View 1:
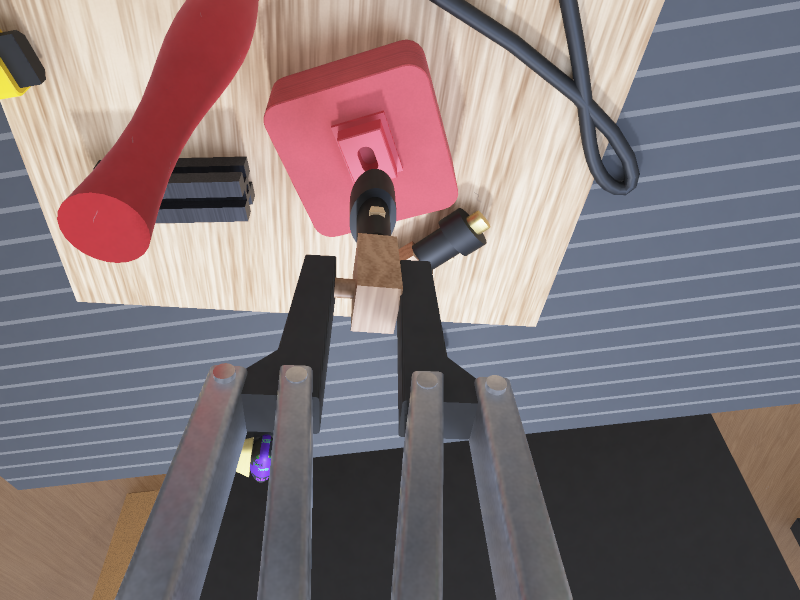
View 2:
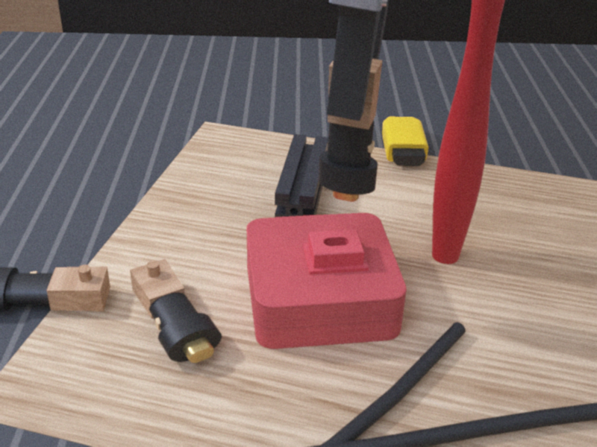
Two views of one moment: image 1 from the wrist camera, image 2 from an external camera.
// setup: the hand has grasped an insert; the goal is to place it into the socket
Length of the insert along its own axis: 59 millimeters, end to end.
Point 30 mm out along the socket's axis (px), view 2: [339, 182]
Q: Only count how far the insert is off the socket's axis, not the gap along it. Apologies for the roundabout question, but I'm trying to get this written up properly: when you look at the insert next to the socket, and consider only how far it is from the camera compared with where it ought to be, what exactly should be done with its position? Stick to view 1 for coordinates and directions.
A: Move it farther from the camera
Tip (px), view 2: [345, 196]
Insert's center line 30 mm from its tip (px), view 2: [350, 132]
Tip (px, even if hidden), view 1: [371, 189]
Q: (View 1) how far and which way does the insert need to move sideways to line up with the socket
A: 2 mm left
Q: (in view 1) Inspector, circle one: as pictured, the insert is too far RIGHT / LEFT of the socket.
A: Right
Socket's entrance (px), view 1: [367, 159]
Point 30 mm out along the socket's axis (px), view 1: [367, 206]
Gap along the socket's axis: 24 mm
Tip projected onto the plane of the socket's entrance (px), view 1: [372, 152]
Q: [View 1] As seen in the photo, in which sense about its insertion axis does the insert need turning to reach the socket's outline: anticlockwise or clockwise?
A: anticlockwise
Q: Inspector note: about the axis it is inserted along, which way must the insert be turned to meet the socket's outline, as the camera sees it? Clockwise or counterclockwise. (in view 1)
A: counterclockwise
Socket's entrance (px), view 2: [336, 241]
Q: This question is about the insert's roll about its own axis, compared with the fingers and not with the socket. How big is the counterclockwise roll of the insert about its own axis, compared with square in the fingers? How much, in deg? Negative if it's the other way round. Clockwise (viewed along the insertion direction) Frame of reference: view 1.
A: -4.6
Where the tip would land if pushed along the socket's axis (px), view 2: [342, 244]
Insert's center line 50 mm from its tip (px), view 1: [375, 288]
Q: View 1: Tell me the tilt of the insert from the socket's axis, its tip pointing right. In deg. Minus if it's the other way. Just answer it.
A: -1.3
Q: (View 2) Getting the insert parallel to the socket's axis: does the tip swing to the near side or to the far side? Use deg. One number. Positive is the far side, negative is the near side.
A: -1.3
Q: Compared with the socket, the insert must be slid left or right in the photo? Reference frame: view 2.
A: Left
